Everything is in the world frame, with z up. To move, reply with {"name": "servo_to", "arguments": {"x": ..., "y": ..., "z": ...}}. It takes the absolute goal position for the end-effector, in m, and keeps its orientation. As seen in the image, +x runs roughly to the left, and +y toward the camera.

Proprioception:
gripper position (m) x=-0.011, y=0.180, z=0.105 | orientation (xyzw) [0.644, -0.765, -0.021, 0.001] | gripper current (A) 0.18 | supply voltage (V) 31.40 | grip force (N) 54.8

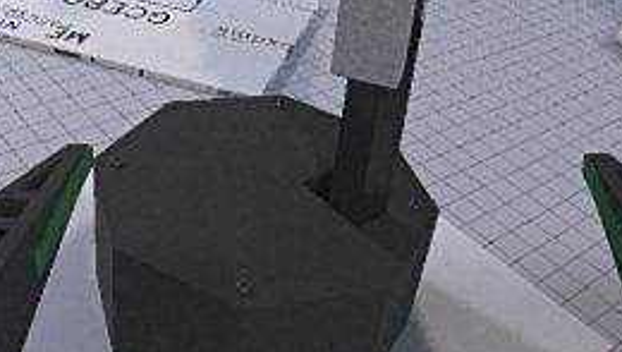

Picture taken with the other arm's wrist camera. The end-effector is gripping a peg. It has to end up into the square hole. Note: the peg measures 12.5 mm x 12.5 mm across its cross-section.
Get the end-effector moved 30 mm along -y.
{"name": "servo_to", "arguments": {"x": -0.011, "y": 0.150, "z": 0.105}}
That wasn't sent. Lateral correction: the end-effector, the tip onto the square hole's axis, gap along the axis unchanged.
{"name": "servo_to", "arguments": {"x": -0.003, "y": 0.170, "z": 0.105}}
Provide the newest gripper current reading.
0.18 A
